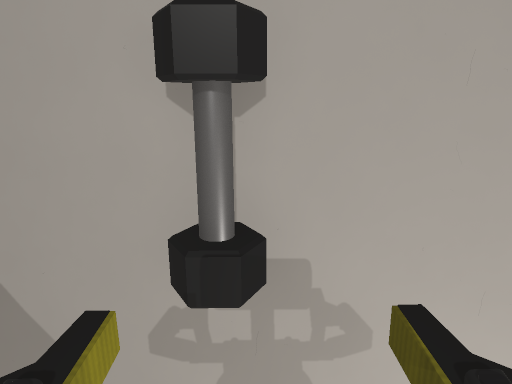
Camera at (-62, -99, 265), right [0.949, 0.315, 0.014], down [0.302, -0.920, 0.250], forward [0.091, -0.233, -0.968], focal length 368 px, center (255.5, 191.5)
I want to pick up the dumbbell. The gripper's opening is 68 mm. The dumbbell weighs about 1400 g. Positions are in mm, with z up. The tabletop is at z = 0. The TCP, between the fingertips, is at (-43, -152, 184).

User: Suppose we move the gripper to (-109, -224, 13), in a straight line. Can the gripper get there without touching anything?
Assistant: No.
